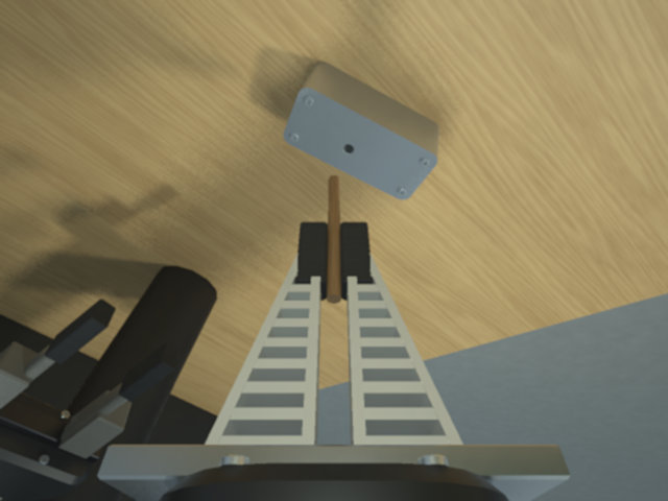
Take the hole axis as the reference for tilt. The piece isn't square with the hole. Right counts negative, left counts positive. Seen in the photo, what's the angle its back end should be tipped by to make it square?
11°

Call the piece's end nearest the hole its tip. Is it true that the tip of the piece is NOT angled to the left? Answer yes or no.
no

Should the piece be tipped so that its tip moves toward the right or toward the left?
Its tip should move toward the right.

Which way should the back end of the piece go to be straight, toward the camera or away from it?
Away from the camera, by 4°.

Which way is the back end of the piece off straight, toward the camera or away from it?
Toward the camera, by 4°.

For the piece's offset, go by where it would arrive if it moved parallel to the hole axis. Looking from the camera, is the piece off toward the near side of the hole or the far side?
Near side
